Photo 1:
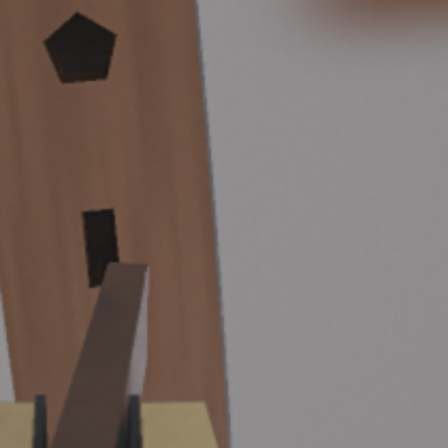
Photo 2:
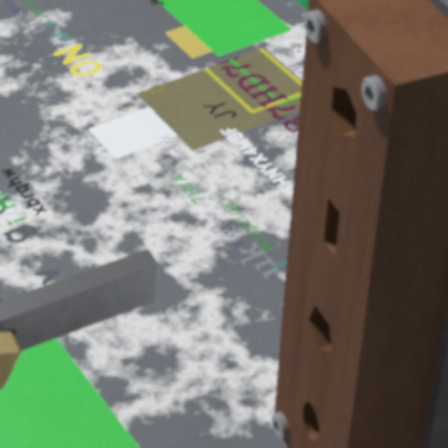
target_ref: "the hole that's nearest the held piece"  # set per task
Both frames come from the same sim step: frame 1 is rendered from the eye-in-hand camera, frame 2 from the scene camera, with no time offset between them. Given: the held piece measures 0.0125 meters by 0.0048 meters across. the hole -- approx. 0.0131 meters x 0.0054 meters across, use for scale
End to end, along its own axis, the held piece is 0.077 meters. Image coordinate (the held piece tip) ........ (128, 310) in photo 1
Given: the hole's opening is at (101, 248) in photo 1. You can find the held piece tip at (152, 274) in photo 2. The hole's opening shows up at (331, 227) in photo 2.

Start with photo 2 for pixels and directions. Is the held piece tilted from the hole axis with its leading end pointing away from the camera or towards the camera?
away
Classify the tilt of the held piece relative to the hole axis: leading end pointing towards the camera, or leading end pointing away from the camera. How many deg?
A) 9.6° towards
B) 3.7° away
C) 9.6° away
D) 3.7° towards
B
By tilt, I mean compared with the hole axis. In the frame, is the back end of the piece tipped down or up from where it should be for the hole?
down
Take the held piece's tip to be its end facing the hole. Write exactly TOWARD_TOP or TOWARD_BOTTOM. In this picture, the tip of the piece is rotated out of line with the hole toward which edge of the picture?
TOWARD_TOP
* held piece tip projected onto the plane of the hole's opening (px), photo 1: (121, 230)
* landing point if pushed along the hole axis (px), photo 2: (323, 226)
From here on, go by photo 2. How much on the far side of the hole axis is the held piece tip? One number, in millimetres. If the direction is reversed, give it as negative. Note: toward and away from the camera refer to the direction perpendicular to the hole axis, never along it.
+4.4
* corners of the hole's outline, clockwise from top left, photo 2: (328, 197), (339, 212), (334, 256), (323, 241)
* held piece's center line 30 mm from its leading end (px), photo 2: (25, 321)
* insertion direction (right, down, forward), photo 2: [0.92, -0.23, 0.31]
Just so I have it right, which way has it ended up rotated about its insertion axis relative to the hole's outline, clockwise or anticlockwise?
Clockwise
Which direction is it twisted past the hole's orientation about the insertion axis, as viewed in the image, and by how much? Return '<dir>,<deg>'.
clockwise,5.8
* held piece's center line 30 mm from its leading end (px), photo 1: (106, 410)
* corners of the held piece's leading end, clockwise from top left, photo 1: (112, 265), (144, 266), (143, 354), (112, 353)
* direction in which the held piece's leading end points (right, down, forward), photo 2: [0.88, -0.28, 0.38]
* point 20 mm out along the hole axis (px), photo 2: (250, 250)
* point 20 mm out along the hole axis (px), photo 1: (101, 283)
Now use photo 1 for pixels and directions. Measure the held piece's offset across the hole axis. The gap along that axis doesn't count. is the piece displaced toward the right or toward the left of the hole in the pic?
toward the right
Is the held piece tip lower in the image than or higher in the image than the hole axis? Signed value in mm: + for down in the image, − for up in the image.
-3.1
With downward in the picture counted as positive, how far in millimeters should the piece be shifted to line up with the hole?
+3.1 mm
